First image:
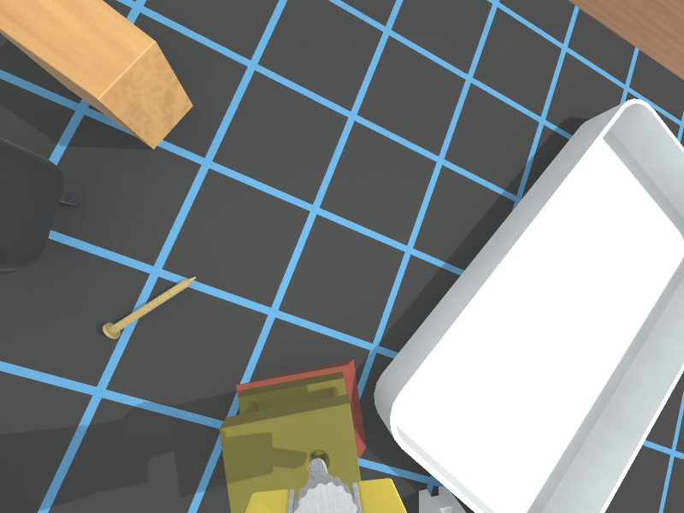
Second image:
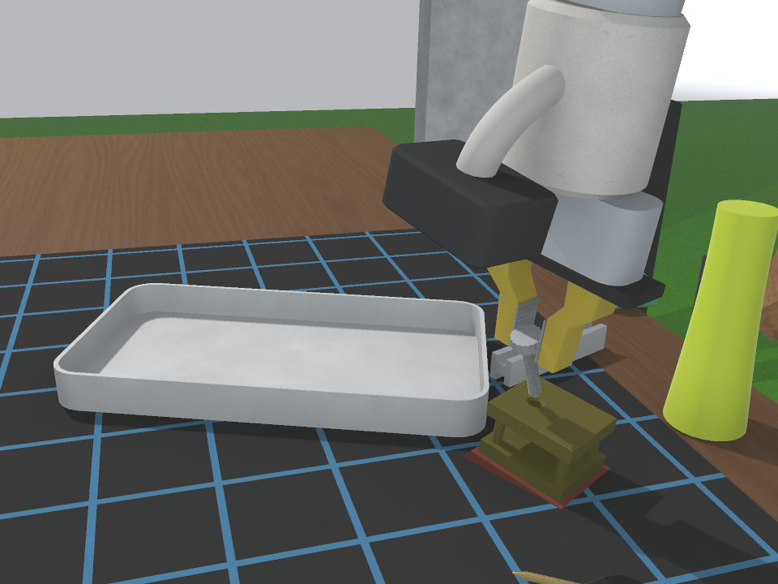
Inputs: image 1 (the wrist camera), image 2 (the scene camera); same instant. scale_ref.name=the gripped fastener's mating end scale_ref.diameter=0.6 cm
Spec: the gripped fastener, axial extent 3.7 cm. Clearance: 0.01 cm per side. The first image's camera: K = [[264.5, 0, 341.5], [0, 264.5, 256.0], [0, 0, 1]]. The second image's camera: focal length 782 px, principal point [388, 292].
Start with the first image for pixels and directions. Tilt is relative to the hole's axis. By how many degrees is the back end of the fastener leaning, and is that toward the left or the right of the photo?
3°, toward the right.
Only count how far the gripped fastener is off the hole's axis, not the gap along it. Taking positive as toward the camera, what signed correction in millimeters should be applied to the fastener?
-2 mm
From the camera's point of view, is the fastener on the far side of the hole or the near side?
The near side
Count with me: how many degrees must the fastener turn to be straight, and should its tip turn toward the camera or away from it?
22 degrees, toward the camera.
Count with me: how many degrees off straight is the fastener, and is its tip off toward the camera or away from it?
22 degrees, away from the camera.
